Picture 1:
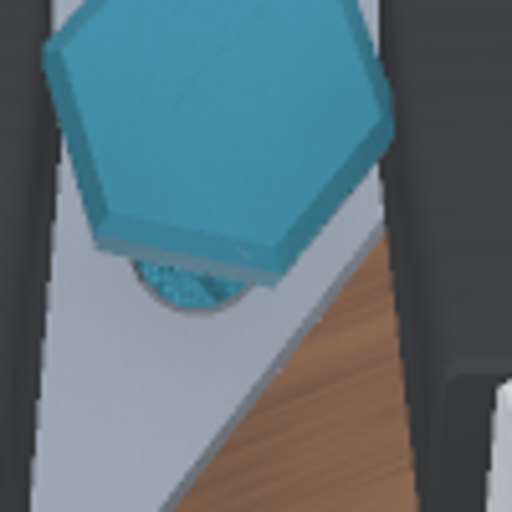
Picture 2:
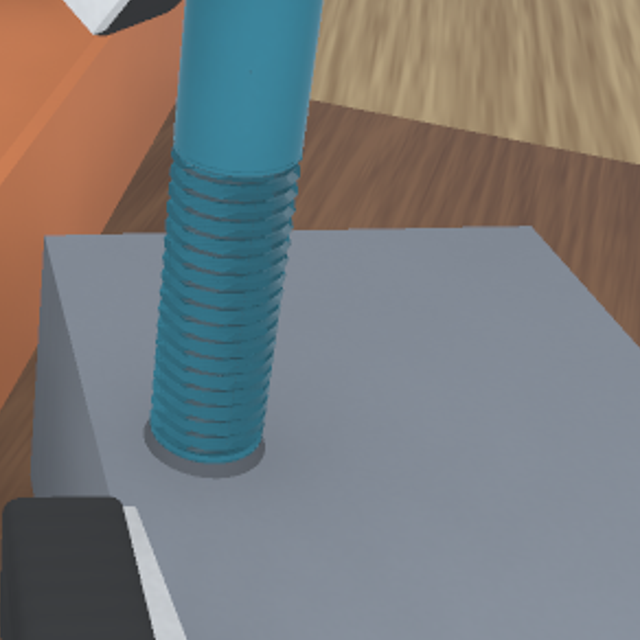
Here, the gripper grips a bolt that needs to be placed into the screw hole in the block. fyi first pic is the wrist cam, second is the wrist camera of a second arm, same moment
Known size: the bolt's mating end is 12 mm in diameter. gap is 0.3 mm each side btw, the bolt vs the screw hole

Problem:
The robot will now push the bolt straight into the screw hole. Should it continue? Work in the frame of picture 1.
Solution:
Yes. It's lined up and straight, so push it straight in.
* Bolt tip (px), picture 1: (198,238)
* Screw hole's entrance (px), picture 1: (198,240)
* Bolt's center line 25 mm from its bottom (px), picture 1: (205,193)
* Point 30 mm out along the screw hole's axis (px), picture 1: (198,180)
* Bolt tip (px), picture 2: (205,430)
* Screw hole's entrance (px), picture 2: (204,438)
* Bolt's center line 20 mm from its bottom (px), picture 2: (223,267)
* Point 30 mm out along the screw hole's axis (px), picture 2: (239,186)
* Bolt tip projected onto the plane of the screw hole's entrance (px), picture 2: (204,438)
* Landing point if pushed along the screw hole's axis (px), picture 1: (198,240)
